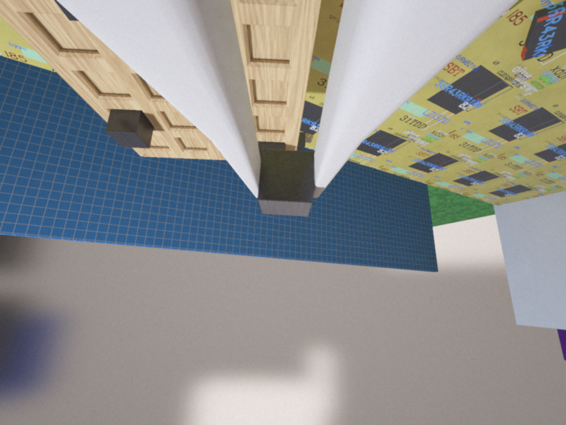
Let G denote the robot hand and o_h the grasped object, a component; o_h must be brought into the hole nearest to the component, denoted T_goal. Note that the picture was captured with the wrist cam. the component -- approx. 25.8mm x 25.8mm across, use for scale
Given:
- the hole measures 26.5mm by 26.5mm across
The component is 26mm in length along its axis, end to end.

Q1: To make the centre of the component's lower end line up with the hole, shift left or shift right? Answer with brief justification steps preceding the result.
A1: Leading end at (288, 161), hole at (269, 48)
Gap along the axis ≈ 77.4 mm
Pushed straight in, it lands at (291, 47)
Its miss has a component of 21.7 px right
Scale that way ≈ 1.62 px/mm
Offset = 21.7 / 1.62 = 13.4 mm
=> Left
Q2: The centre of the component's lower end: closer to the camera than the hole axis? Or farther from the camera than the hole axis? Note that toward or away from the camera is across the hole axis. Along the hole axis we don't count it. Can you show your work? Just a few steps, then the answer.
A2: Leading end at (288, 161), hole at (269, 48)
Gap along the axis ≈ 77.4 mm
Pushed straight in, it lands at (291, 47)
Its miss has a component of 2.3 px closer to the camera
Scale that way ≈ 1.4 px/mm
Offset = 2.3 / 1.4 = 1.6 mm
=> Closer
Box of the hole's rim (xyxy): [246, 27, 292, 66]
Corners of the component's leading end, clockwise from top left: (262, 148), (314, 151), (310, 172), (266, 170)
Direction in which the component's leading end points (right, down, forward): [0.06, -0.96, 0.26]
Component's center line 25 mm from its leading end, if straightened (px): (286, 206)
